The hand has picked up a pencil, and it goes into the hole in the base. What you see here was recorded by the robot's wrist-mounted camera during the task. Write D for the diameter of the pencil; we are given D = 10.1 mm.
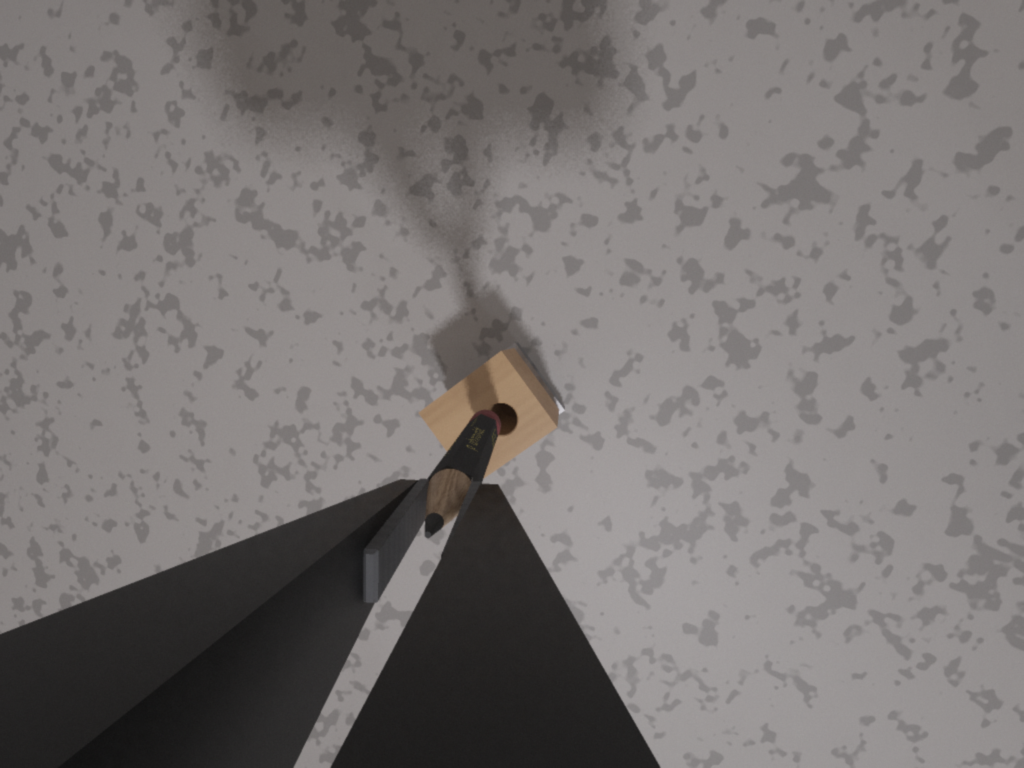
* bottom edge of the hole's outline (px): [501, 435]

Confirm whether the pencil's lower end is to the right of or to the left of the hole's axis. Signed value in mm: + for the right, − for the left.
-3.7

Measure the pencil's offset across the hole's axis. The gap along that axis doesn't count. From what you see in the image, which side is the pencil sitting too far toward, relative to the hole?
The left
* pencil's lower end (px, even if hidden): [485, 424]

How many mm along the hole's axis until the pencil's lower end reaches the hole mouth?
Unclear from nearly end-on: about 7 to 25 mm. A side view would settle it.
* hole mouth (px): [501, 419]
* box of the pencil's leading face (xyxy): [473, 412, 498, 436]
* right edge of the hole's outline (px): [517, 419]
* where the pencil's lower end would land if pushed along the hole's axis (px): [490, 419]
